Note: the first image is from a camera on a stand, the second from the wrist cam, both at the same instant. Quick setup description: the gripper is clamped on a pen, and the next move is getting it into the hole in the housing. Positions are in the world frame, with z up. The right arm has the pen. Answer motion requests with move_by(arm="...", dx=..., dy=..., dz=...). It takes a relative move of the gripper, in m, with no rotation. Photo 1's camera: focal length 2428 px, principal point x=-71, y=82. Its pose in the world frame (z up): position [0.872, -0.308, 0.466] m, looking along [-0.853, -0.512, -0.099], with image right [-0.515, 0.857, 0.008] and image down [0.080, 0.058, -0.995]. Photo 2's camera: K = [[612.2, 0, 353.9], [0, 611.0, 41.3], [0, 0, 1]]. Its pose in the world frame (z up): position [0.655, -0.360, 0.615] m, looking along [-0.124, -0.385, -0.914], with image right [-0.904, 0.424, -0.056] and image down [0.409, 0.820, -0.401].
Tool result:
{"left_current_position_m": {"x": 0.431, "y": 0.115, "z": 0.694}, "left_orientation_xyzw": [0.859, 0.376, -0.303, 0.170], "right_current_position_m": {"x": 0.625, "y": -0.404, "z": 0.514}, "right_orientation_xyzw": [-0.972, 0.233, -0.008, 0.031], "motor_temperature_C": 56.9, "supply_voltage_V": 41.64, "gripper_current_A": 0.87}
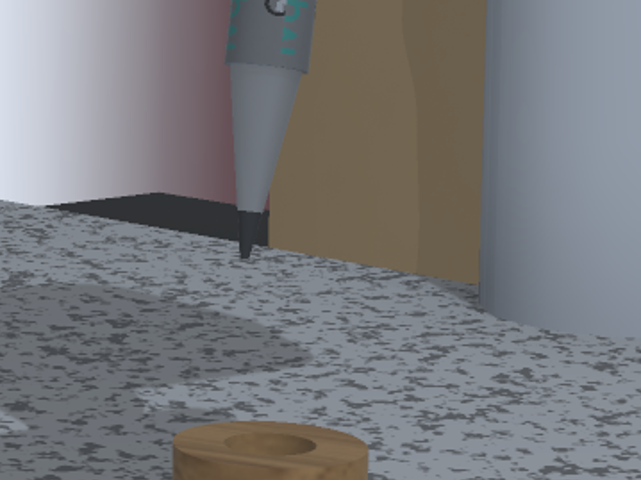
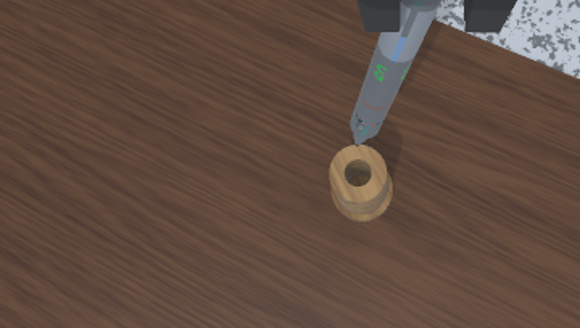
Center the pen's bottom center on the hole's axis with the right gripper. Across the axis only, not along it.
move_by(arm="right", dx=0.002, dy=0.004, dz=0.000)
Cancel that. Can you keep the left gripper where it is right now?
move_by(arm="left", dx=0.000, dy=0.000, dz=0.000)
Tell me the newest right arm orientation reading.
[-0.972, 0.233, -0.008, 0.031]
